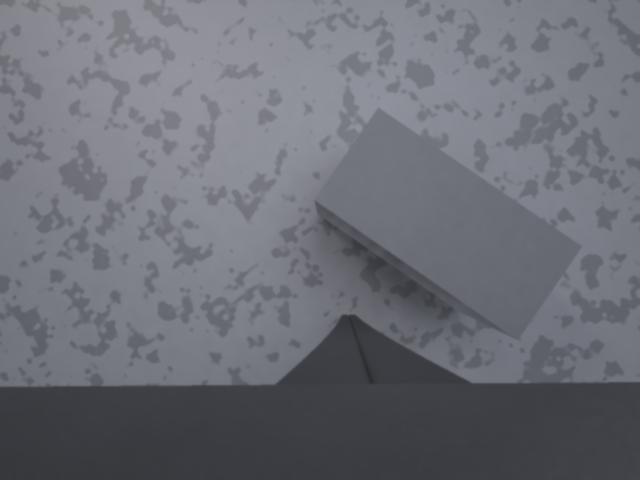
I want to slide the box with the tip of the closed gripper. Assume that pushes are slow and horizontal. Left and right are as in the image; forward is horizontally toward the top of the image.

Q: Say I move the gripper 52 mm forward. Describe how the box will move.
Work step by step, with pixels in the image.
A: The push goes from [348, 325] to [347, 205].
In the image, it goes mostly up.
The center of mass is at [425, 227]. Projected to the push's height, it's at [415, 228].
The push's line passes left of the center of mass.
Pushing up, left of the center of mass, turns it clockwise.
Answer: It slides, and turns clockwise by about 25° (seen from above).
